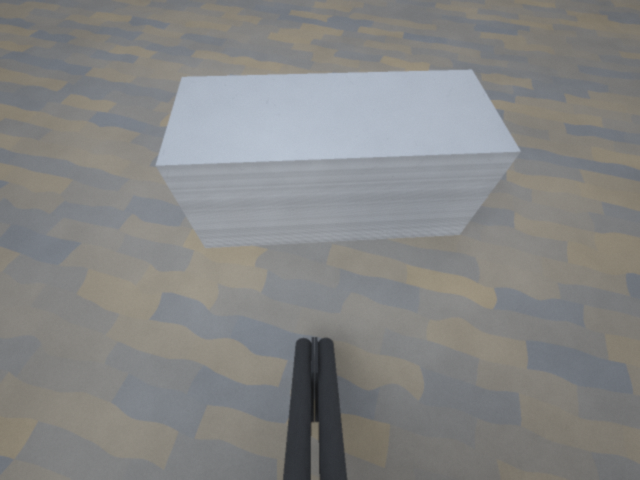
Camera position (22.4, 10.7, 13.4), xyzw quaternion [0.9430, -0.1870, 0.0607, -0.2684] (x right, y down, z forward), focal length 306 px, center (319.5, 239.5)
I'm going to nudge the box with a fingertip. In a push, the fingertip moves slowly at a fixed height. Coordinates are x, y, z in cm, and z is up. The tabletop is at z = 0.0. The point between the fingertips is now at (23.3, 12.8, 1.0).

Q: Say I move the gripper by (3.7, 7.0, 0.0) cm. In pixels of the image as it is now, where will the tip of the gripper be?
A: (329, 199)

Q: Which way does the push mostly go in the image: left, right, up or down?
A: up

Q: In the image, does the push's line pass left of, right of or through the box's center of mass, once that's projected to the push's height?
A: Through it

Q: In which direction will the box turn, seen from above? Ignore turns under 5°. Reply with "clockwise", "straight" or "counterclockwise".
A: straight

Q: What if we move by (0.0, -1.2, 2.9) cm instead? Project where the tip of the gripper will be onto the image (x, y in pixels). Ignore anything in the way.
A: (330, 381)
